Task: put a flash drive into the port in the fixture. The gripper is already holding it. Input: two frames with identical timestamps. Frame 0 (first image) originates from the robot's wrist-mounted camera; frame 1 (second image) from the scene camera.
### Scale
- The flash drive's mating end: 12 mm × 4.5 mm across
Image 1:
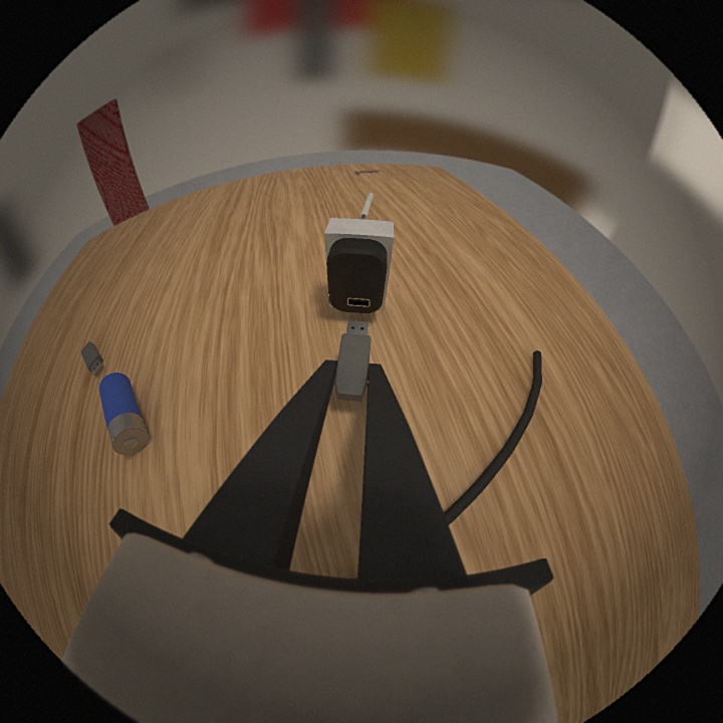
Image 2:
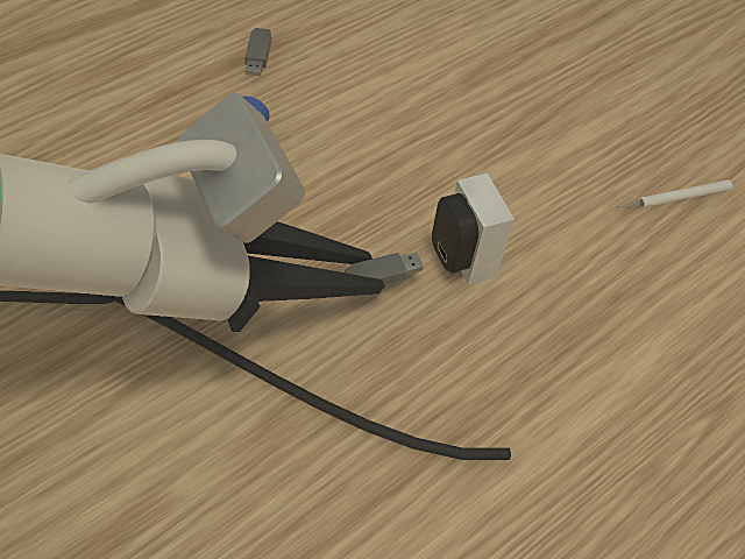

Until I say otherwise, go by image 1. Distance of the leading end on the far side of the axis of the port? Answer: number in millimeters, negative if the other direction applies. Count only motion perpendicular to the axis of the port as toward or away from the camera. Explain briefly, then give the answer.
Image 1: leading end at (358, 323), port at (358, 302)
Image 2: leading end at (419, 261), port at (442, 251)
Let g be the gap along the axis, d the offset away from image 1's camera, and s the offset to the right in image 1
s ≈ 1.2 mm
In image 1 it looks 12.3 mm out along the axis: 0.69 g + 0.72 d = 12.3
In image 2 it looks 15.3 mm out along the axis: 0.94 g + 0.29 d - 0.17 s = 15.3
Solving: g = 15.9 mm, d = 1.8 mm
Answer: +1.8
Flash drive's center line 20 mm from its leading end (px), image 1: (355, 350)
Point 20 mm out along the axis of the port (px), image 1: (355, 326)
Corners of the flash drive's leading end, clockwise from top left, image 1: (348, 320), (368, 321), (368, 326), (348, 325)
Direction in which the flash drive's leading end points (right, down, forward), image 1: [0.08, -0.83, 0.55]
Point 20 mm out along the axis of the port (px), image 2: (413, 259)
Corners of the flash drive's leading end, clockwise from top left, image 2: (416, 251), (423, 266), (422, 270), (415, 256)
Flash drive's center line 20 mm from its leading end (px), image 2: (390, 268)
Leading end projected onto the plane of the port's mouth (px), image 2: (442, 255)
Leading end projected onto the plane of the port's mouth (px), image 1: (360, 304)
